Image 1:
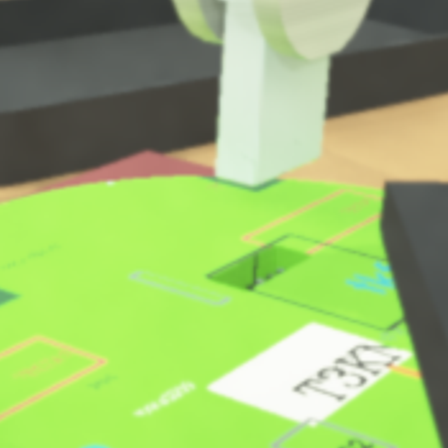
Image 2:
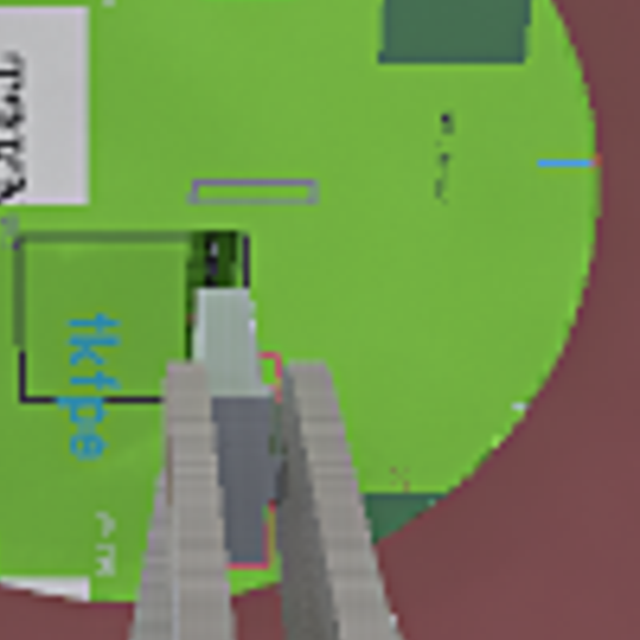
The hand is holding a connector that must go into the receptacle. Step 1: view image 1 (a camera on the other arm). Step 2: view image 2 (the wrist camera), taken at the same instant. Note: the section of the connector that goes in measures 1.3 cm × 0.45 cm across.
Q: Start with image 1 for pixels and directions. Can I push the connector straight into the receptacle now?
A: Yes. It's lined up and straight, so slide it straight in.

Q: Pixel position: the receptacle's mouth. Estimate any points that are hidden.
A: (261, 267)

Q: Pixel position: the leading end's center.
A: (269, 168)

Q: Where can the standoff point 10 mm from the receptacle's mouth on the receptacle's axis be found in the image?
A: (269, 172)

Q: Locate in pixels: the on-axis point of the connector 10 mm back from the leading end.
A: (276, 68)

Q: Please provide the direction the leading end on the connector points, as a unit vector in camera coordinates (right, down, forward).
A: [-0.04, 0.94, 0.34]

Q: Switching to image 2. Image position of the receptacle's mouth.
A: (213, 298)

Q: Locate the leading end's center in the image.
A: (220, 356)

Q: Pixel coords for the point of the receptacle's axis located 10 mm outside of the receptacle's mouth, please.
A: (219, 353)

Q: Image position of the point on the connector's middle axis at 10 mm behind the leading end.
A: (227, 417)

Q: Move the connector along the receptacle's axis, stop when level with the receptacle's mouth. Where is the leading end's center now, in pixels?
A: (213, 298)

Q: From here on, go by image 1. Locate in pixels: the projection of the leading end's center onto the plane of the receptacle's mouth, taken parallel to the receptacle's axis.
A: (261, 267)
